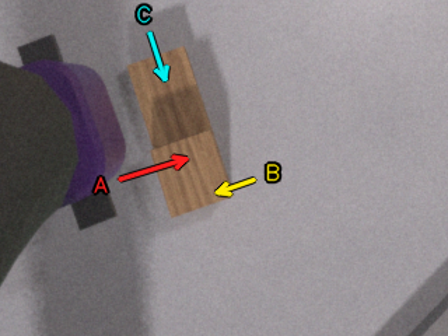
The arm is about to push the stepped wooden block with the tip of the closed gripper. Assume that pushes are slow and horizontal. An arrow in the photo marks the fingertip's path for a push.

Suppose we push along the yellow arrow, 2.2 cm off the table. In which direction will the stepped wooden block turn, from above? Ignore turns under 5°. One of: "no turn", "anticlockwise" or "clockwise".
clockwise

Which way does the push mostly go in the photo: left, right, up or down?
left
